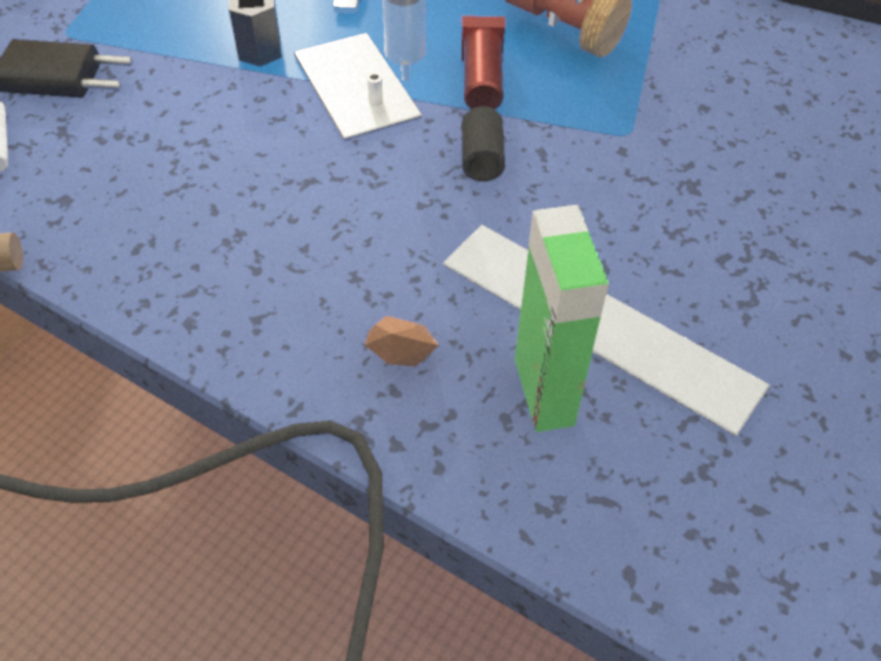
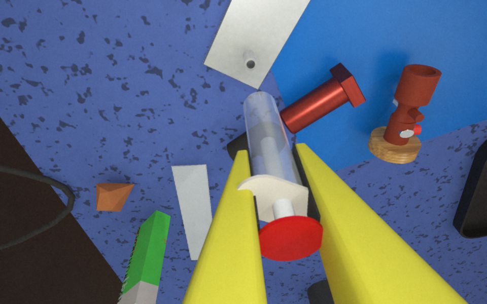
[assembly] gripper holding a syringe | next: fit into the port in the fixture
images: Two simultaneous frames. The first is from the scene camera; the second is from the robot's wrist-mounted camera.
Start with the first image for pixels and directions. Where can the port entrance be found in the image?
(374, 76)
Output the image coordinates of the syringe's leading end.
(405, 79)
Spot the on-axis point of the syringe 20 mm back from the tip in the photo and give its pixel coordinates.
(404, 43)
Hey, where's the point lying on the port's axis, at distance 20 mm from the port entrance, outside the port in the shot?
(372, 41)
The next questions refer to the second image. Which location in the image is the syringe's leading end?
(256, 94)
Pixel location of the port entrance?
(250, 64)
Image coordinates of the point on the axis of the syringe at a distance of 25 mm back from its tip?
(261, 115)
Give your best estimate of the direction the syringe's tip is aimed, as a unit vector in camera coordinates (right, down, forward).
[-0.07, -0.61, 0.79]
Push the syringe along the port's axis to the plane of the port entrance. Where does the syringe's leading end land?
(255, 90)
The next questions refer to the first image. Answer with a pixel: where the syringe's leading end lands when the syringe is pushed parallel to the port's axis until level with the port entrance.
(406, 87)
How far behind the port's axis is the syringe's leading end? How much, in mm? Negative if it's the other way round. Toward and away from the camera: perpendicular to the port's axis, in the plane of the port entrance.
-8.5
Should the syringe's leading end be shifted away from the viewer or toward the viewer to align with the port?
Away
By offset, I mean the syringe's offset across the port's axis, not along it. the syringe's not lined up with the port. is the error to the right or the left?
to the right
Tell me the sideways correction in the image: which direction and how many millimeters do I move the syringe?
Left, 14.9 mm
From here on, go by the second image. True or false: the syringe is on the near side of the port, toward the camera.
False
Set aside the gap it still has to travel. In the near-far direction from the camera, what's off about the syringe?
It's too far from the camera.
